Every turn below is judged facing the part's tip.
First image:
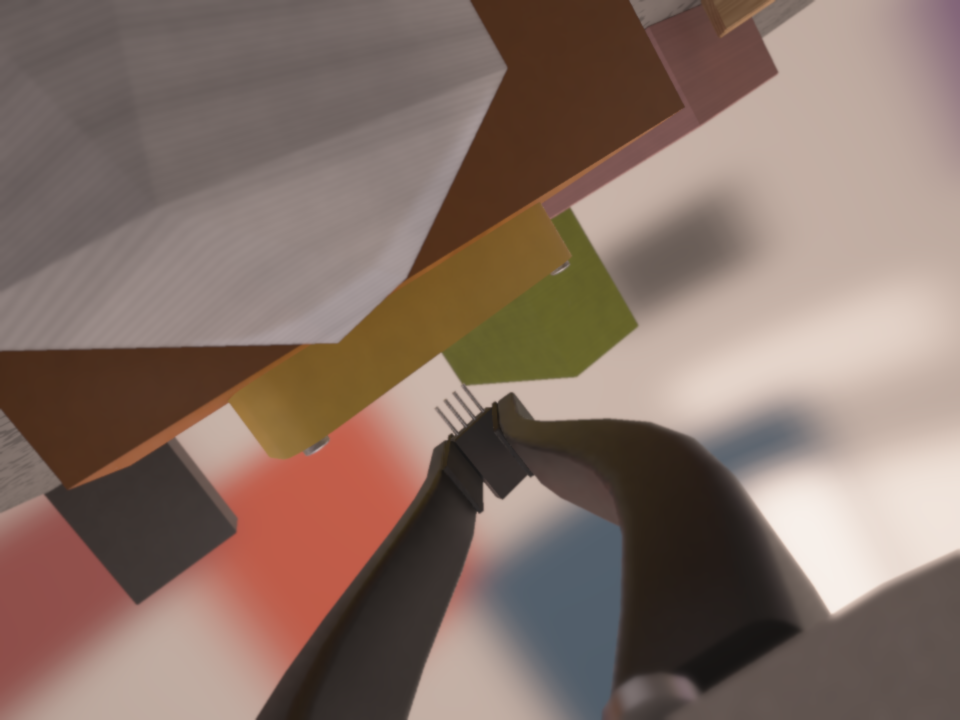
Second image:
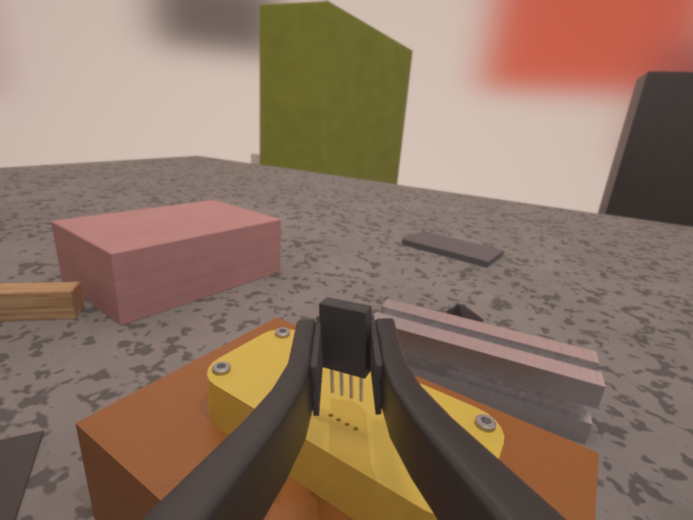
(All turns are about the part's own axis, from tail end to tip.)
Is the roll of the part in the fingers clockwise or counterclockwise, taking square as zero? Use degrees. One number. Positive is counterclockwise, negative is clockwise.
+26

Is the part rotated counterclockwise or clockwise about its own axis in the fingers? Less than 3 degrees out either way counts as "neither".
Counterclockwise
